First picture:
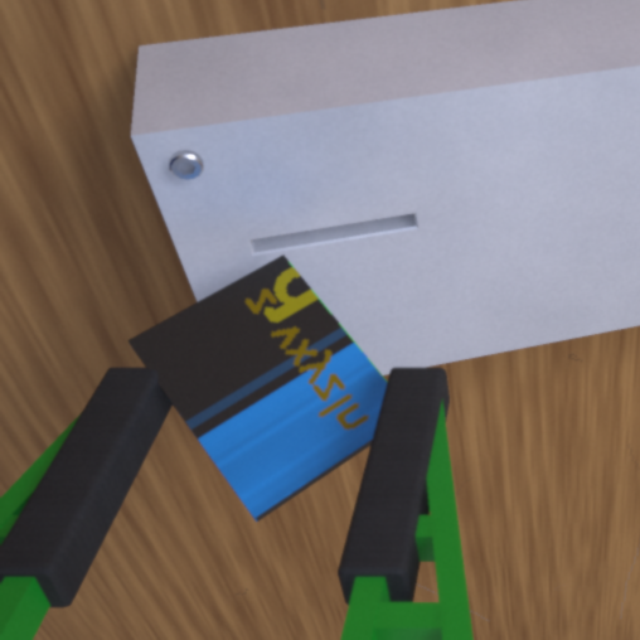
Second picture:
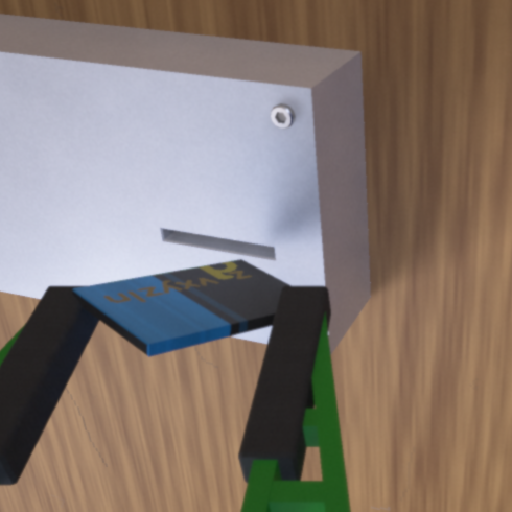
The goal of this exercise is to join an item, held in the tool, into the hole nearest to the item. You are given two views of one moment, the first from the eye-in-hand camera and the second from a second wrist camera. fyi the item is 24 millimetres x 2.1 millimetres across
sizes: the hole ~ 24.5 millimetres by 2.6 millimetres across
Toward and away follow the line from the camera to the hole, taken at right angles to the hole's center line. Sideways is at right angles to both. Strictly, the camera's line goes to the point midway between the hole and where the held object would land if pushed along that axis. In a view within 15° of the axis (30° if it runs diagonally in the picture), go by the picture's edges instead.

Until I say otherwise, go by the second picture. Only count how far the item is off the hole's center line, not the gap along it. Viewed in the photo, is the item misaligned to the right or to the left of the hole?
Right
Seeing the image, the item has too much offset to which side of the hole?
The right
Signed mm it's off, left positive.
-13.7 mm
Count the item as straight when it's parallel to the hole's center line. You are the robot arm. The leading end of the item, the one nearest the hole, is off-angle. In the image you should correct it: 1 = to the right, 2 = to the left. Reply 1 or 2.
2
